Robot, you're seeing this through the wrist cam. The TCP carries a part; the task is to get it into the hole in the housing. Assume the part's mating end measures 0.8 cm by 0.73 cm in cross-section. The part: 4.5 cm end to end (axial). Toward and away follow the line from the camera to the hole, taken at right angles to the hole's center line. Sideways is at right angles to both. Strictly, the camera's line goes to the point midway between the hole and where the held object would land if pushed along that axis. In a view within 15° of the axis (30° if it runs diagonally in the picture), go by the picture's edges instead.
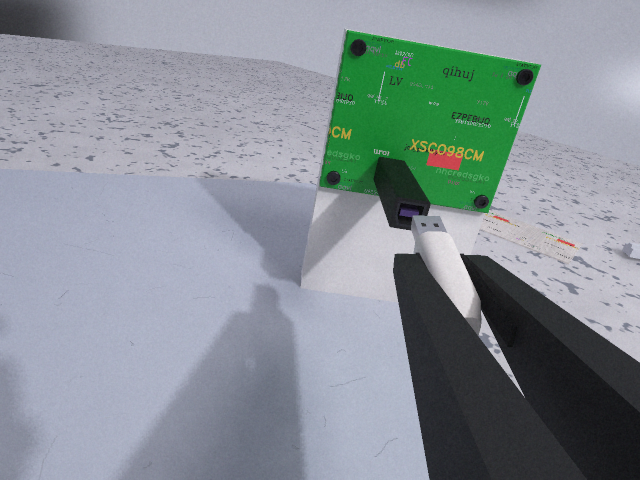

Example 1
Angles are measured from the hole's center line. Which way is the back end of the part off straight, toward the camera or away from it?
Away from the camera, by 5°.

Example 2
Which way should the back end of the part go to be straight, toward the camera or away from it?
Toward the camera, by 5°.

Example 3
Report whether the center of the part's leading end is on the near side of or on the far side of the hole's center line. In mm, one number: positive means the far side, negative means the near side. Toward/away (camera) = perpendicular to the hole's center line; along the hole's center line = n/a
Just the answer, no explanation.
-3.6

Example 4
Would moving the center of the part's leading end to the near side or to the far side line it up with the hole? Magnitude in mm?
Far side, 3.6 mm

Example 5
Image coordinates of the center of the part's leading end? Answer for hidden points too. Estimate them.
(424, 226)

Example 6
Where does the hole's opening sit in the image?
(409, 214)

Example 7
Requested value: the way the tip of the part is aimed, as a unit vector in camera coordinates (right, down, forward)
[0.03, -0.52, 0.85]

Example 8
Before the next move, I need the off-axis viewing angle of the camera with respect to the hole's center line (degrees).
25°

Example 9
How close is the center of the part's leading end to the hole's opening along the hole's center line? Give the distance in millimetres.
19.3 mm

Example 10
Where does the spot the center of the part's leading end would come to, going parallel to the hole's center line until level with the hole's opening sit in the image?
(412, 202)

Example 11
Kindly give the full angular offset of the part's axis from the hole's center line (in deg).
6°
